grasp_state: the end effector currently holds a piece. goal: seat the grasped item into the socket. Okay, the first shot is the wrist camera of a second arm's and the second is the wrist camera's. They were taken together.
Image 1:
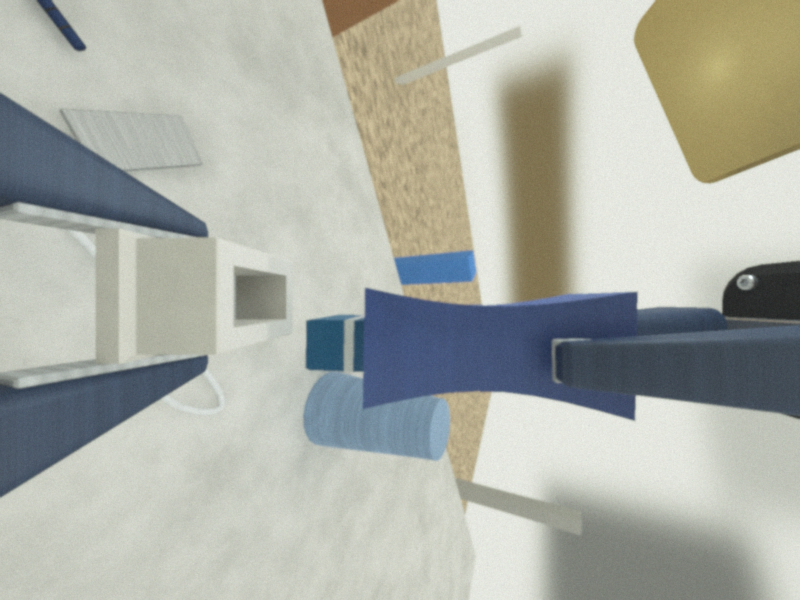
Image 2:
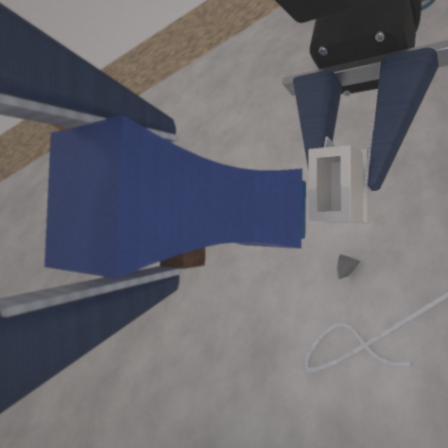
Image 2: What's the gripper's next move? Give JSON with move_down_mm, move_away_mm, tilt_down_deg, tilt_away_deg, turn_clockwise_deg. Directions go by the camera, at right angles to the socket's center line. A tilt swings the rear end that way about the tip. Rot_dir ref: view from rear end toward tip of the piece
{"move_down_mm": -13.0, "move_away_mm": -10.2, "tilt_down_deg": 2, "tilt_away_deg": -1, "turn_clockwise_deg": 0}
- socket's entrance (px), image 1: [264, 297]
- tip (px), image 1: [322, 338]
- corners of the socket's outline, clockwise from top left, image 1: [233, 265], [286, 275], [286, 319], [233, 327]
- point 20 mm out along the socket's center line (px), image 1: [346, 297]
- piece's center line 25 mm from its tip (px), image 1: [410, 340]
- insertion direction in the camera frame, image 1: [-1.00, 0.00, 0.04]
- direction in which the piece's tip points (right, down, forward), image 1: [-1.00, -0.02, 0.07]
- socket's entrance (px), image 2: [328, 184]
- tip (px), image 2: [294, 209]
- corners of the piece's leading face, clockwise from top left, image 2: [284, 183], [306, 182], [305, 237], [283, 236]
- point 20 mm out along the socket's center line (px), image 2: [305, 179]
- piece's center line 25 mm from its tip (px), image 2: [253, 207]
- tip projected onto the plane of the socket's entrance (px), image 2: [307, 209]
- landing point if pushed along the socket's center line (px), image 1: [285, 337]
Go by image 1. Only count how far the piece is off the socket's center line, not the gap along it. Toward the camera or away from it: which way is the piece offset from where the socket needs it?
Away
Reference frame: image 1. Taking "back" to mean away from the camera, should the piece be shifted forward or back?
forward
